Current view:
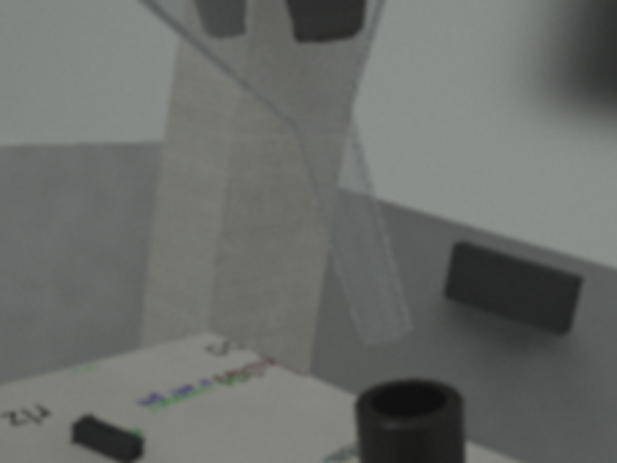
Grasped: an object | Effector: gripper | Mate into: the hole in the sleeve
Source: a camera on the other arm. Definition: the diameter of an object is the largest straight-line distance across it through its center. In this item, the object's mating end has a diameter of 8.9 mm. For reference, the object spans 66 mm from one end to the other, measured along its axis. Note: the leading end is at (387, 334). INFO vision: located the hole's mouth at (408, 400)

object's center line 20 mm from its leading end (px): (344, 198)
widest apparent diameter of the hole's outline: 77 px
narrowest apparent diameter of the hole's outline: 33 px
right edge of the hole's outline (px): (447, 397)
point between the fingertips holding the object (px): (266, 38)
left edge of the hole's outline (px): (370, 402)
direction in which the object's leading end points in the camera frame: [0.27, 0.95, 0.16]
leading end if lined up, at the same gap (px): (404, 331)
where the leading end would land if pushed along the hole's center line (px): (392, 404)
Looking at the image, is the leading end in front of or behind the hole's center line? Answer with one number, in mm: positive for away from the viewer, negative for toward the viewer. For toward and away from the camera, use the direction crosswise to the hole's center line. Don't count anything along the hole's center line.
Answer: -0.9
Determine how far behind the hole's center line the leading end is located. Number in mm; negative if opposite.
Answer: -0.9
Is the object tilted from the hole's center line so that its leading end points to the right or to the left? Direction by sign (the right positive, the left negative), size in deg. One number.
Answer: 13
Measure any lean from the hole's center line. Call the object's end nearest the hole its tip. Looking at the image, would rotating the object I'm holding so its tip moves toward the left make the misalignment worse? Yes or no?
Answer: No
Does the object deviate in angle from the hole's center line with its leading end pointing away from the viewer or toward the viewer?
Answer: toward
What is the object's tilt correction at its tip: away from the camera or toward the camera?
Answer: The tip needs 5° away from the camera.
